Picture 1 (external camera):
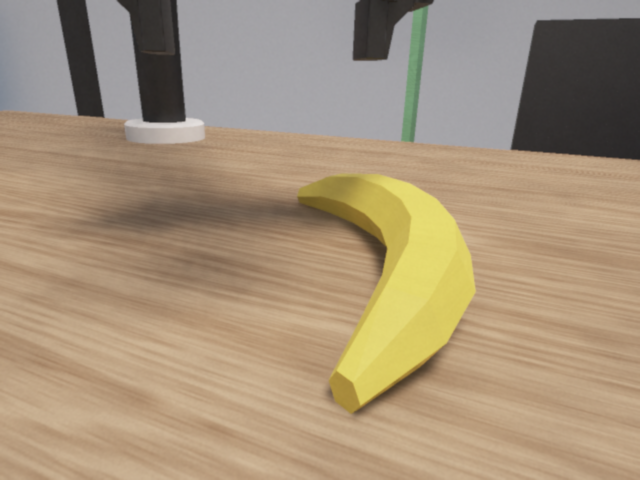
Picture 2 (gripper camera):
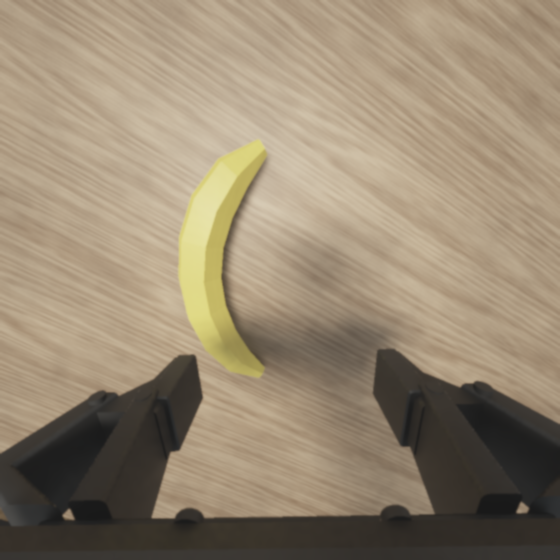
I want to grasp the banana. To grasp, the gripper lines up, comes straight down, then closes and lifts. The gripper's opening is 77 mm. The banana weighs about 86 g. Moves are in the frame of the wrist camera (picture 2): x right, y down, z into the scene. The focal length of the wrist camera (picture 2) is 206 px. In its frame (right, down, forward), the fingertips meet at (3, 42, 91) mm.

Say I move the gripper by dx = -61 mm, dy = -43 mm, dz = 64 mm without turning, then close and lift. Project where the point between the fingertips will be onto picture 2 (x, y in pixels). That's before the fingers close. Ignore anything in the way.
(202, 277)

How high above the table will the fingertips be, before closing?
8 mm

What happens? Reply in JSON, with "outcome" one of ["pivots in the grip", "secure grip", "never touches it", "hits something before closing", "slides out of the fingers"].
{"outcome": "secure grip"}
